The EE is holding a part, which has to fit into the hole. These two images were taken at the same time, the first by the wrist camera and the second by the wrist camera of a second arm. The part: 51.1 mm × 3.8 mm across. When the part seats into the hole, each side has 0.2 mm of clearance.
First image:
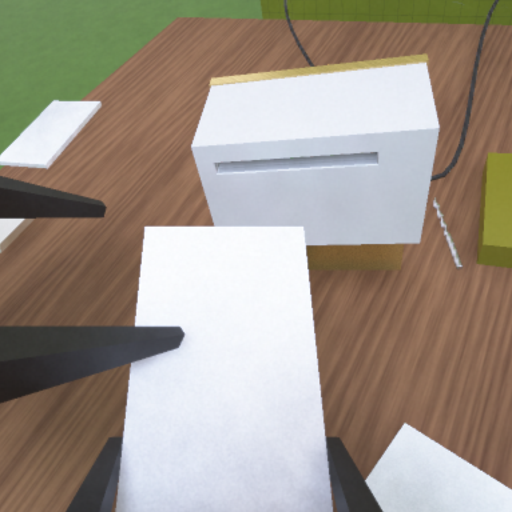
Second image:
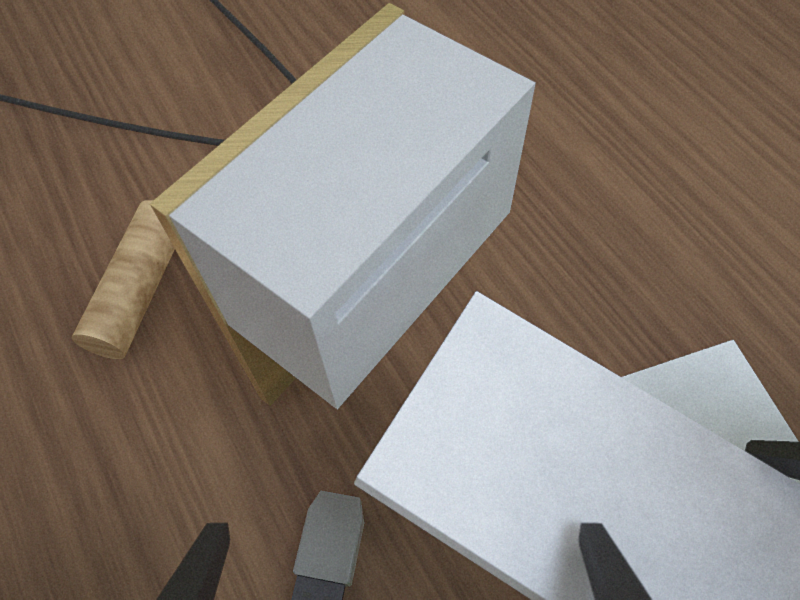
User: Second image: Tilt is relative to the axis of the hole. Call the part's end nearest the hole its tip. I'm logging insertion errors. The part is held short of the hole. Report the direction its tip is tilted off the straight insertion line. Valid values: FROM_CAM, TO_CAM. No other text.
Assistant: TO_CAM

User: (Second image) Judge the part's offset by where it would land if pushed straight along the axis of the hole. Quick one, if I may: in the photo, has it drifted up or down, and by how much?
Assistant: Down, 24.7 mm

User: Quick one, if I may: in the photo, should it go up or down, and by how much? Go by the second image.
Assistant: Up, 24.7 mm

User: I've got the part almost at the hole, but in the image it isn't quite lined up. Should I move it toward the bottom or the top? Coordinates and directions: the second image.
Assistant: top
